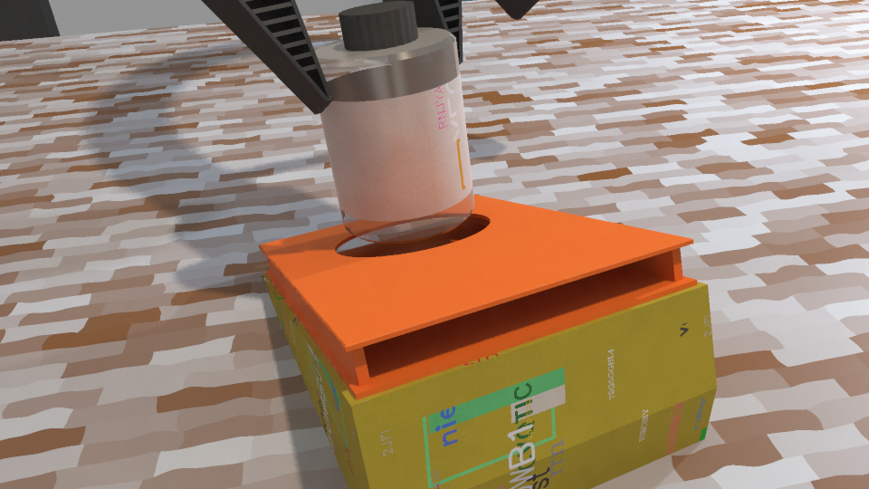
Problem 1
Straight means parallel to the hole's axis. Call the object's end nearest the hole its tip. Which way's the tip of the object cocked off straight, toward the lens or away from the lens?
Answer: Away
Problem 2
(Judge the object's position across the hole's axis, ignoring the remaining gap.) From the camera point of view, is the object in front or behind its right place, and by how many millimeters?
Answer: Behind, 8 mm
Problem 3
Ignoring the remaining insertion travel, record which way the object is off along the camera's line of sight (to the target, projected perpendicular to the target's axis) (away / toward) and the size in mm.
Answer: Away, 8 mm
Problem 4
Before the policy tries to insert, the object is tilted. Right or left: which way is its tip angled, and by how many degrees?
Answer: Left, 2 degrees
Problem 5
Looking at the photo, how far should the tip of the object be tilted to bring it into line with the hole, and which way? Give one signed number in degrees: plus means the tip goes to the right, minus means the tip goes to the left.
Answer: 2°
